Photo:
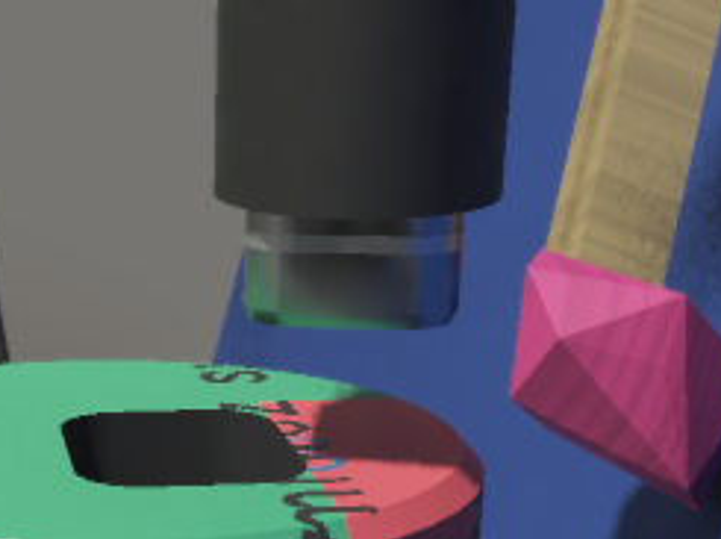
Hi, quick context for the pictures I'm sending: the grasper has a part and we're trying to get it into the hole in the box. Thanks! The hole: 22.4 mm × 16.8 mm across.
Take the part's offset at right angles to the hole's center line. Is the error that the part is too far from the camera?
Yes
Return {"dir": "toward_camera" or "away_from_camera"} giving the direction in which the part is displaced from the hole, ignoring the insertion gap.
{"dir": "away_from_camera"}
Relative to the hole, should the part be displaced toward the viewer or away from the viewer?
Toward the viewer
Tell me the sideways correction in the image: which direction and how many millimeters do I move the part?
Left, 12 mm
